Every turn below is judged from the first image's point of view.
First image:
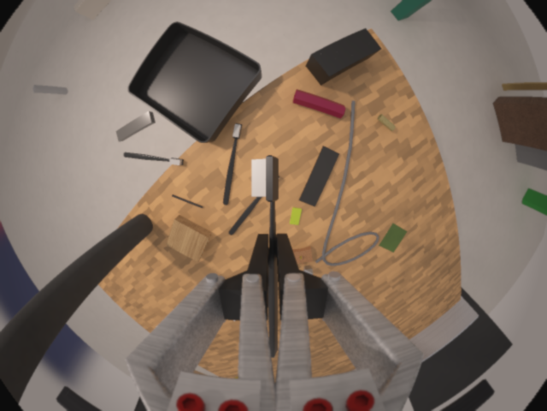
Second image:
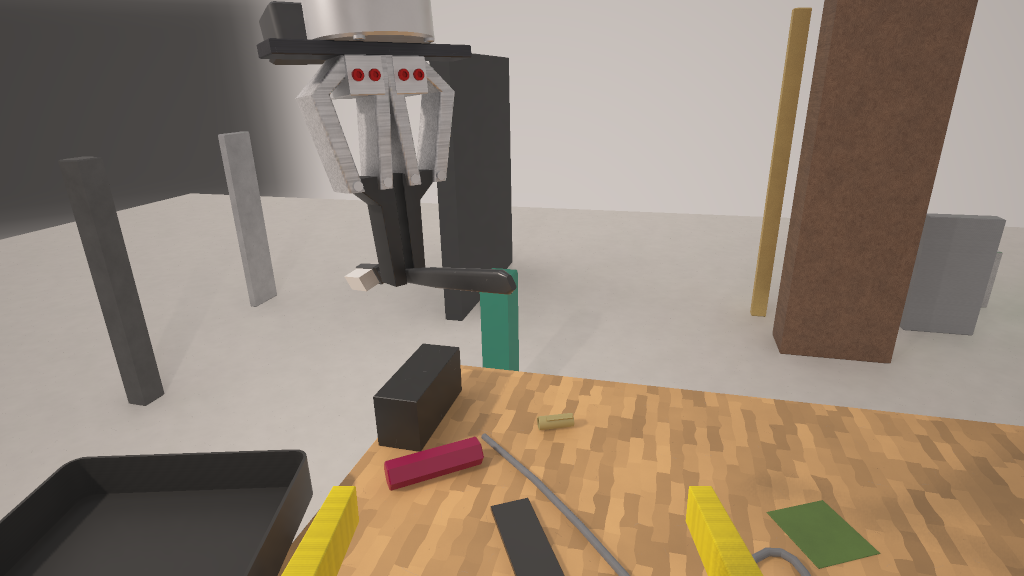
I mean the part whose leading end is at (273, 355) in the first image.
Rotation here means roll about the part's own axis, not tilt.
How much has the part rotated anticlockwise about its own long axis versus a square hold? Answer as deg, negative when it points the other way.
-19.1
